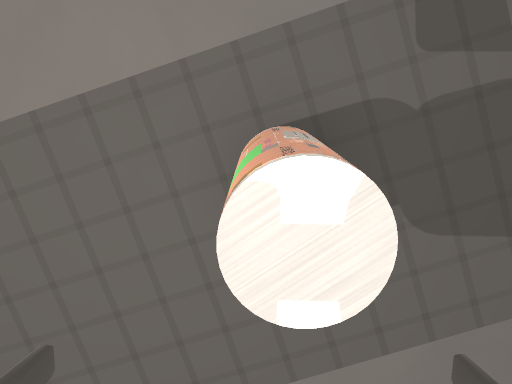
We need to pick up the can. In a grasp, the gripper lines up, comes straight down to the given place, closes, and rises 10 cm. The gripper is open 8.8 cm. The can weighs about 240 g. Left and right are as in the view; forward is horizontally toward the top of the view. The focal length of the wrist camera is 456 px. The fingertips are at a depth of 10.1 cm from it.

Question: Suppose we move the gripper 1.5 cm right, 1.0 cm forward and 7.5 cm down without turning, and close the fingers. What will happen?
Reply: It's held firmly, and lifts cleanly.
